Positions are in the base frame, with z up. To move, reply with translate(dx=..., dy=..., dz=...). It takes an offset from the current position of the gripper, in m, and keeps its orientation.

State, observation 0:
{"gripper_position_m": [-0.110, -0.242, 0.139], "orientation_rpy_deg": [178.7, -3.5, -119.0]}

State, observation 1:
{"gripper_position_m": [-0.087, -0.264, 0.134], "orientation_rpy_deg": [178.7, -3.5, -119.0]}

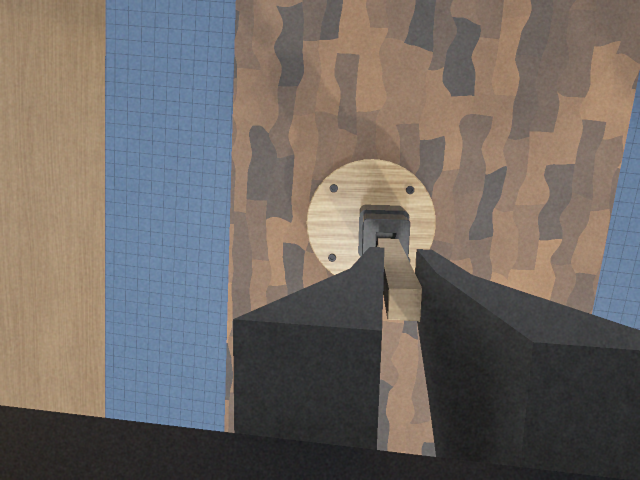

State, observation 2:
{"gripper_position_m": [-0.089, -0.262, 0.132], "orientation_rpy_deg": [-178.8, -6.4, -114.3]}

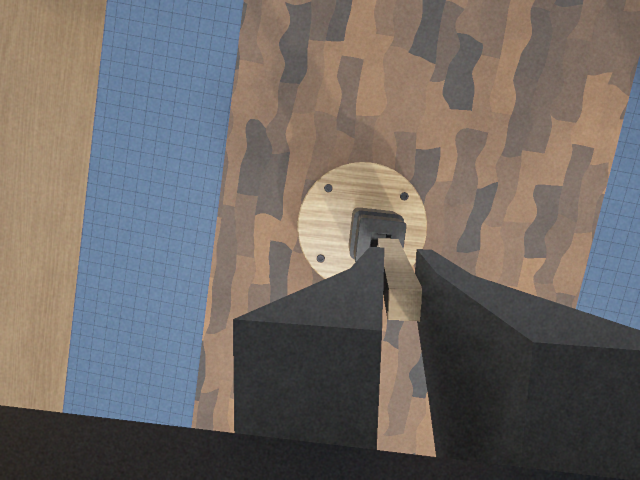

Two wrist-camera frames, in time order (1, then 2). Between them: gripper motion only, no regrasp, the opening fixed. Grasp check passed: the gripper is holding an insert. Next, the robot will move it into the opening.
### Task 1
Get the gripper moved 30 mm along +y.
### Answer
translate(dx=0.000, dy=0.030, dz=0.000)
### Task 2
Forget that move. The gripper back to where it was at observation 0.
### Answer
translate(dx=-0.021, dy=0.020, dz=0.007)
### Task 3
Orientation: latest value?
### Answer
[-178.8, -6.4, -114.3]
